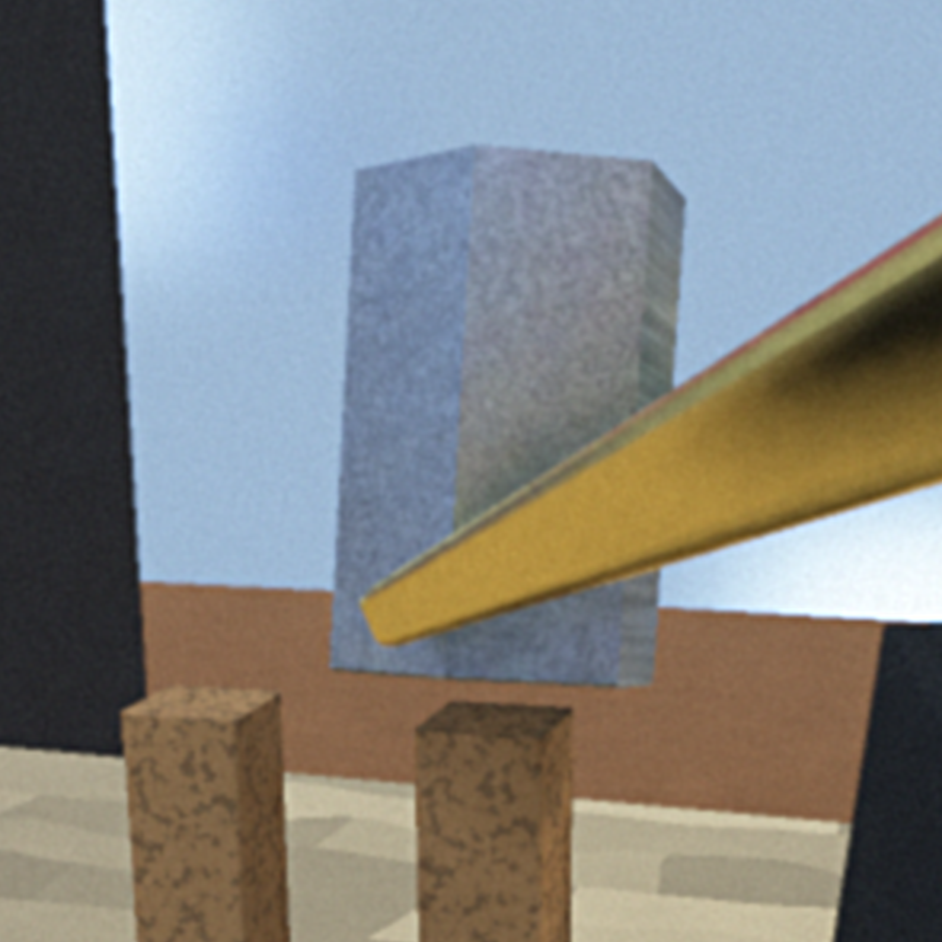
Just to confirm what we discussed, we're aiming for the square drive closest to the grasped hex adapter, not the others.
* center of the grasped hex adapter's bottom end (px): (493, 678)
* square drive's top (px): (494, 719)
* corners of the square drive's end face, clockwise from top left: (411, 731), (451, 700), (575, 707), (542, 739)
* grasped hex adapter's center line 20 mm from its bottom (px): (510, 388)
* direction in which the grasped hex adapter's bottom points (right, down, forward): [-0.05, 0.99, 0.11]
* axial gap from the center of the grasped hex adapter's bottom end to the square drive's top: 4 mm
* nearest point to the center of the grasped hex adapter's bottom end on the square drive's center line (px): (494, 669)
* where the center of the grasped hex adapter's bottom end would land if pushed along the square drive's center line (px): (493, 730)
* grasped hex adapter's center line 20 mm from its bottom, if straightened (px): (491, 387)
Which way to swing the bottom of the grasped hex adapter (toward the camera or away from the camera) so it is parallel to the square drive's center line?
away
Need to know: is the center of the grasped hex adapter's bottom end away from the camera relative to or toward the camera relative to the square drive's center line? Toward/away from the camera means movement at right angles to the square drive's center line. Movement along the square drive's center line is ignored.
toward
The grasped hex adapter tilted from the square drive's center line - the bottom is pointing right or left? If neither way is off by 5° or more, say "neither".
neither
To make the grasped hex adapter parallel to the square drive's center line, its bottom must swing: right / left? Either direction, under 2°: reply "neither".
right
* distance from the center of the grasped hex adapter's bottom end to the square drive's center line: 3 mm
